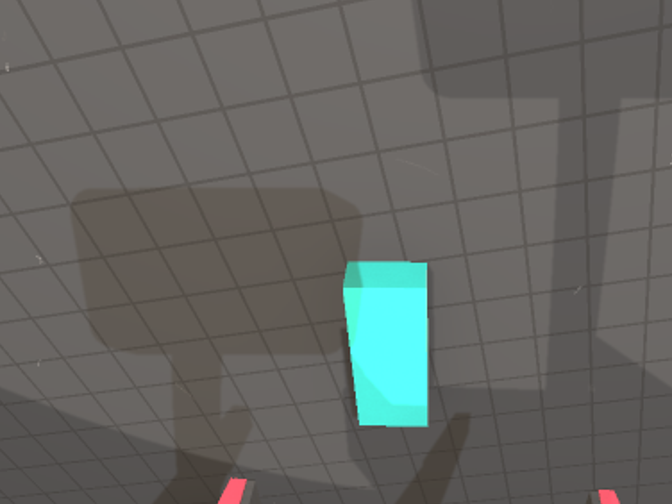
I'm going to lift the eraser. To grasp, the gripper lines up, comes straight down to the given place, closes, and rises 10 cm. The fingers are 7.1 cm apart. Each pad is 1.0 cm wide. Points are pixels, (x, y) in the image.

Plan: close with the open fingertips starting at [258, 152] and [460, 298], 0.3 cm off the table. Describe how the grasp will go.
A finger catches its edge, and pushes it aside.
